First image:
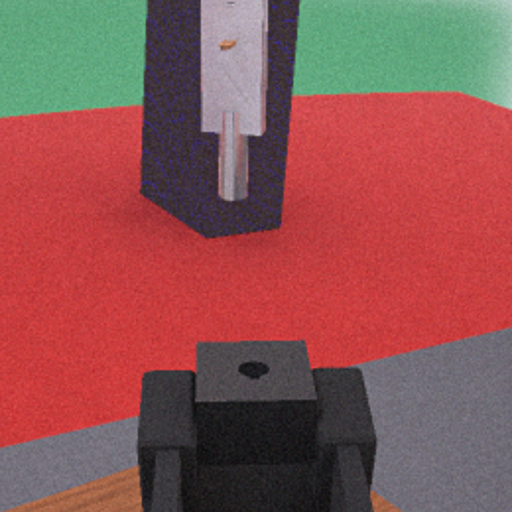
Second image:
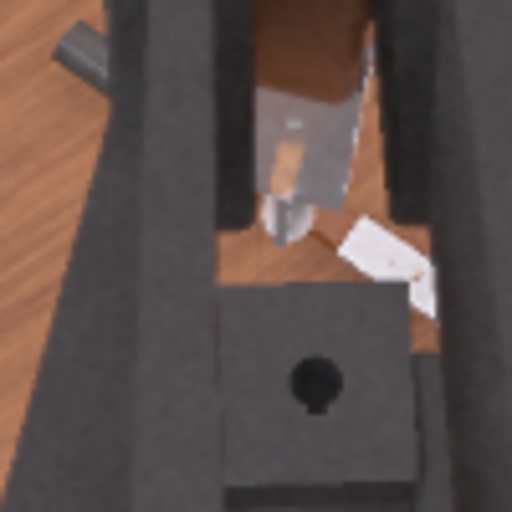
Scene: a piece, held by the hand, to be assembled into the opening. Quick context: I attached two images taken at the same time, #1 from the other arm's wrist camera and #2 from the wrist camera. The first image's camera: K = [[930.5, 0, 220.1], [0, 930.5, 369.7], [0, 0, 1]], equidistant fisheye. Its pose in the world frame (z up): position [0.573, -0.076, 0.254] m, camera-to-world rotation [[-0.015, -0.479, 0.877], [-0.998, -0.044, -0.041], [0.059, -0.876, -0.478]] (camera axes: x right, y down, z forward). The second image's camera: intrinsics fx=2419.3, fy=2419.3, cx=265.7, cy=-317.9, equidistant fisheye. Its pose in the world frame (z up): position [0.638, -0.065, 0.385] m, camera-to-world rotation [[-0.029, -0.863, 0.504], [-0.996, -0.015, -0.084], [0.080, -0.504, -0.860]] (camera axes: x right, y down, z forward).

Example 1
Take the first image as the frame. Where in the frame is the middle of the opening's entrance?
(253, 369)
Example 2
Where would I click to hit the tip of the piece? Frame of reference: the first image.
(233, 195)
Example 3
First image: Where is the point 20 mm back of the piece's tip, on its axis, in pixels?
(234, 48)
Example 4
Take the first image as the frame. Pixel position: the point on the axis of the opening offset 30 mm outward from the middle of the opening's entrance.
(254, 156)
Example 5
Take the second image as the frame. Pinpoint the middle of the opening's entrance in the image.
(316, 381)
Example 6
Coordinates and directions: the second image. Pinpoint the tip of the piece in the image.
(287, 216)
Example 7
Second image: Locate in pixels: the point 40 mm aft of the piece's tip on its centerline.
(309, 18)
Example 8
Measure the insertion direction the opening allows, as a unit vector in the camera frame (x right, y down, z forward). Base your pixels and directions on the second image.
[-0.01, 0.50, 0.86]
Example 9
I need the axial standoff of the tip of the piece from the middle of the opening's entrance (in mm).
22.5 mm
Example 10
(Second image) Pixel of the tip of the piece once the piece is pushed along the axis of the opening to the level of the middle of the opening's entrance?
(283, 298)
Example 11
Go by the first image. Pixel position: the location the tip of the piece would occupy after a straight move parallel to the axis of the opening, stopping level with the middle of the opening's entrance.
(234, 345)
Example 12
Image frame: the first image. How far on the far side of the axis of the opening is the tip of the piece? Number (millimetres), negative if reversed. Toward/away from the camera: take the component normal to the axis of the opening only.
7.0
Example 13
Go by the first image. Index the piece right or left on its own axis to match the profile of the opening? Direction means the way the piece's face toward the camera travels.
Right
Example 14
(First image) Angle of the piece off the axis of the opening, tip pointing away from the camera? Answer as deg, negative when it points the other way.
1
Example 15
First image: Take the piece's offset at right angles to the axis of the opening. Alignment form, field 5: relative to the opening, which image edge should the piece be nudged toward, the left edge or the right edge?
Right edge
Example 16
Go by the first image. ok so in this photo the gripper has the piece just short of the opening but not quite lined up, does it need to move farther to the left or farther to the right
farther to the right
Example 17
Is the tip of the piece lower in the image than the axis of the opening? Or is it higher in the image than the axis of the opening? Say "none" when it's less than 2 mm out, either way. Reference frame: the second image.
Higher
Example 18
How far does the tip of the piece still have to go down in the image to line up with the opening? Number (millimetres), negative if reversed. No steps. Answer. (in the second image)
7.1
